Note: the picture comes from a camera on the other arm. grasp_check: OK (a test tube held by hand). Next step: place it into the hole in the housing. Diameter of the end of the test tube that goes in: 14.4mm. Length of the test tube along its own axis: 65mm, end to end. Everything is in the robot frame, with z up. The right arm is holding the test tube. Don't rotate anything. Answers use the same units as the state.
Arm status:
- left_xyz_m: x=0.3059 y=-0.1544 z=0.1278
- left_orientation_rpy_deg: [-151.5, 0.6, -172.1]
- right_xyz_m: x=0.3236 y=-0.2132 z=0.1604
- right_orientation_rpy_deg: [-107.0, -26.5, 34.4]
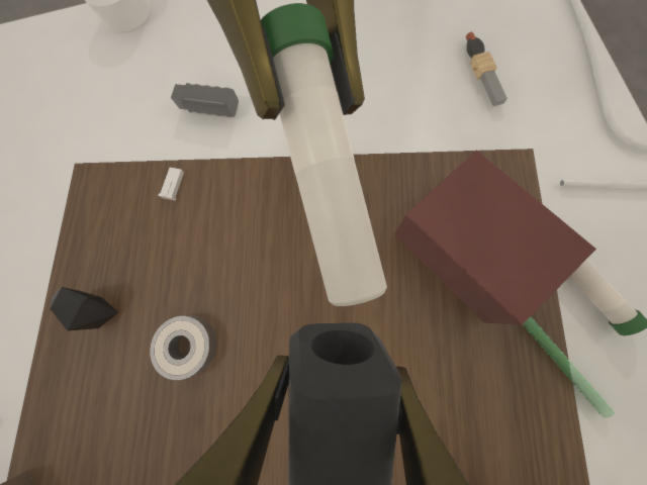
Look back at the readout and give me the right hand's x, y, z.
x=0.3236 y=-0.2132 z=0.1604
